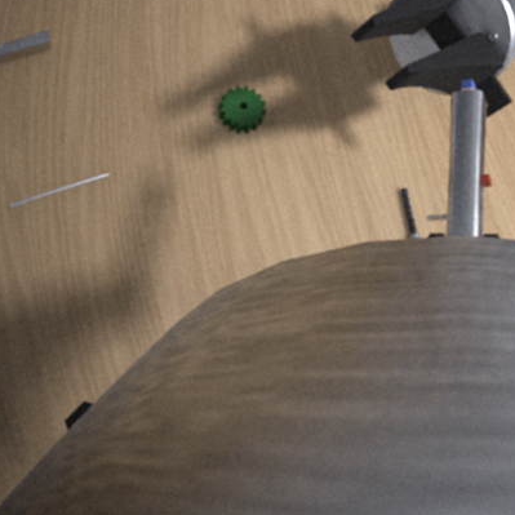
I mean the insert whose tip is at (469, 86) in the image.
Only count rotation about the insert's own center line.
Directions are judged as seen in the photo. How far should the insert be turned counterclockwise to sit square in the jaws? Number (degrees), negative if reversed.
-14
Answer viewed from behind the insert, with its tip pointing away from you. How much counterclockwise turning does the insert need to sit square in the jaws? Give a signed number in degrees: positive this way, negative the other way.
-14
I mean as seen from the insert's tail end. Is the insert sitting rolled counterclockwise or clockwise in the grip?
counterclockwise
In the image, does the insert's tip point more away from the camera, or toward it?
away
